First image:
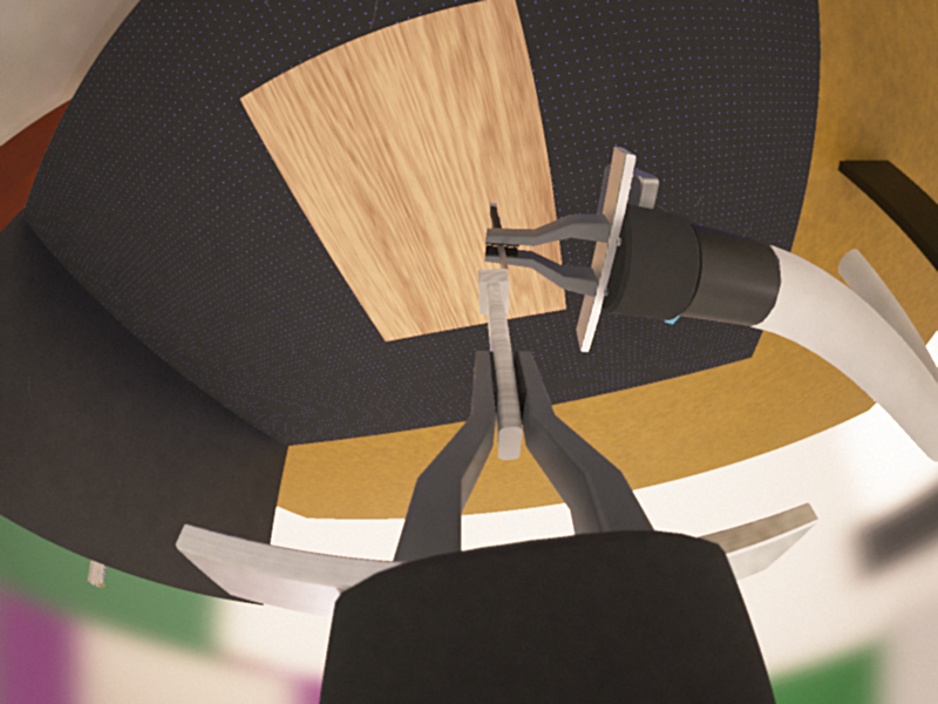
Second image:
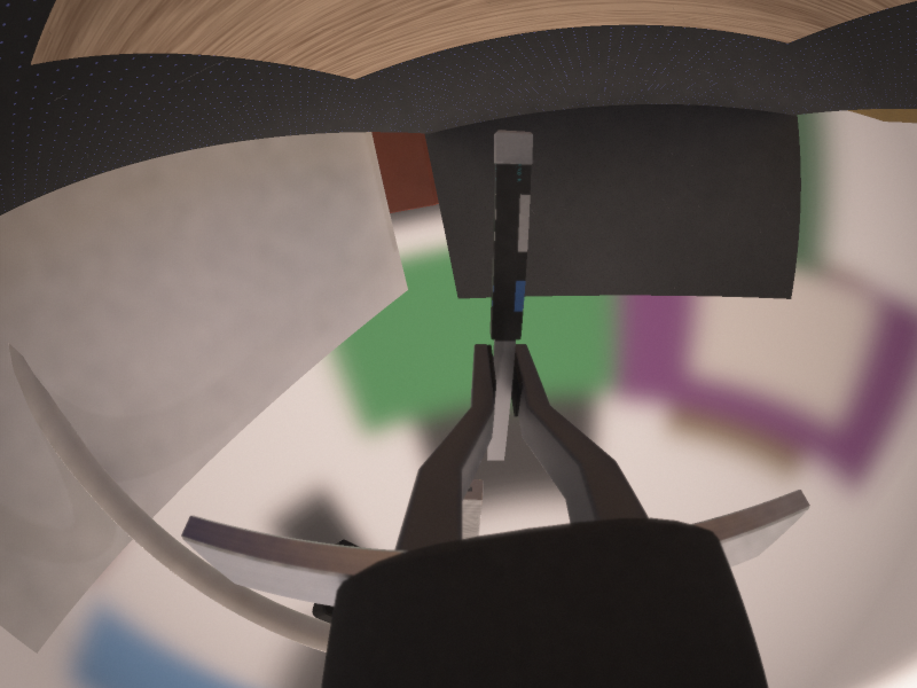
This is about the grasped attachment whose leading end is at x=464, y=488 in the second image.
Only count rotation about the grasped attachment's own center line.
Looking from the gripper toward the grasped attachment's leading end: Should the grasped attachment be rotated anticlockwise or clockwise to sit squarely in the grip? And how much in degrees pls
clockwise, 4 degrees
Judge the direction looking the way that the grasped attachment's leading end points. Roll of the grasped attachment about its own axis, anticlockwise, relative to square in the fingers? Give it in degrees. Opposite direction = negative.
4
